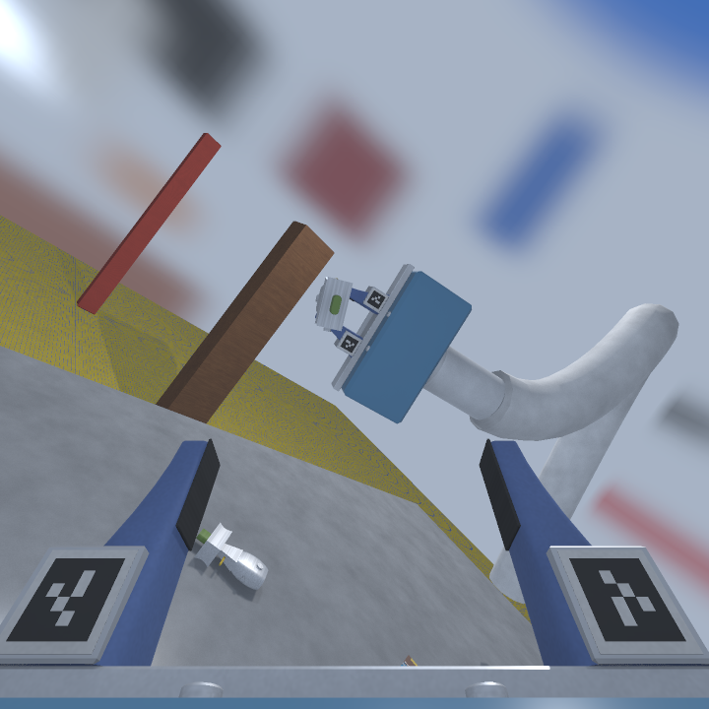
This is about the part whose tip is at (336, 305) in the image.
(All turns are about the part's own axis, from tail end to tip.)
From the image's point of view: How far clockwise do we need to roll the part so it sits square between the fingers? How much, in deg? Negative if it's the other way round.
18

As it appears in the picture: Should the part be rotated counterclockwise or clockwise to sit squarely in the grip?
clockwise

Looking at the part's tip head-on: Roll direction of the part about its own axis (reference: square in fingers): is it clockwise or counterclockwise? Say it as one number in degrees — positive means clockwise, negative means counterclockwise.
-18

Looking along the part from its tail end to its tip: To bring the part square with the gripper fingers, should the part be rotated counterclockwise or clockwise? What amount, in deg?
counterclockwise, 18 deg
